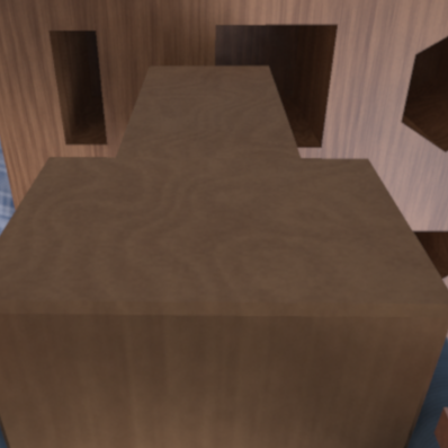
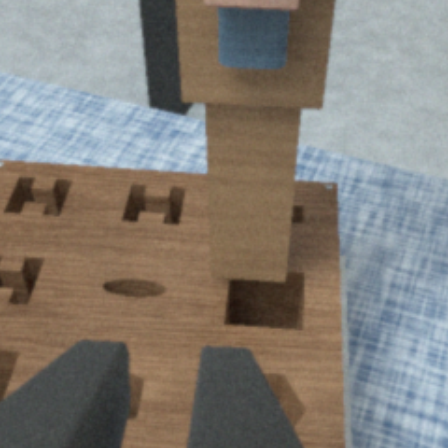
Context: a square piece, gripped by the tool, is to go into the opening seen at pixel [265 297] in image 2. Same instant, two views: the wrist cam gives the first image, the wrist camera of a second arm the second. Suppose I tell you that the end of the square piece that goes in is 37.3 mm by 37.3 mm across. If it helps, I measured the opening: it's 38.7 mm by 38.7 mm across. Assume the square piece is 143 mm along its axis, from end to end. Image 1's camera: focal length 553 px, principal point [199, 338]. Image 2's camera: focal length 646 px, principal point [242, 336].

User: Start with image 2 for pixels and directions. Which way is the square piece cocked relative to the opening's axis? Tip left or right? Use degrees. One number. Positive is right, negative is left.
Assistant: +1
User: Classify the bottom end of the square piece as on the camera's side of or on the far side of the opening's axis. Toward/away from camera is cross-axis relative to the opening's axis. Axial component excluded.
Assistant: Far side
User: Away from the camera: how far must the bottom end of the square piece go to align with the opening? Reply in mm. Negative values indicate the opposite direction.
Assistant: -22
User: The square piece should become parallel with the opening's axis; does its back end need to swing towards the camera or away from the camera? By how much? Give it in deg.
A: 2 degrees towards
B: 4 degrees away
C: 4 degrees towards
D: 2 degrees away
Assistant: A
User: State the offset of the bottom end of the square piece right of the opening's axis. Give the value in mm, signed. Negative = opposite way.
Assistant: -9
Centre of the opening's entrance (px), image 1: [272, 90]
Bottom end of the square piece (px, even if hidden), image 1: [208, 125]
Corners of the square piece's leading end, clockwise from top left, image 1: [153, 69], [264, 69], [257, 176], [158, 176]
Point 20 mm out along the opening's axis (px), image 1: [279, 106]
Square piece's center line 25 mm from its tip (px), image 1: [208, 152]
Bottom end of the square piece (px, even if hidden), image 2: [250, 255]
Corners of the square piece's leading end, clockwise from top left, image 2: [219, 231], [285, 235], [283, 281], [213, 277]
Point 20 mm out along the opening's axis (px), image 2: [267, 270]
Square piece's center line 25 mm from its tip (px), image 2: [251, 217]
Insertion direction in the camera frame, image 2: [-0.03, 0.61, 0.79]
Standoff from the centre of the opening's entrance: 7 mm
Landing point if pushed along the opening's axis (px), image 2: [249, 265]
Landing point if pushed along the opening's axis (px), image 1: [207, 119]
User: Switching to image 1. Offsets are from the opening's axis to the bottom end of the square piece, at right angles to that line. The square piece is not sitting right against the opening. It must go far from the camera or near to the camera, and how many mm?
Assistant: Near to the camera, by 2 mm.
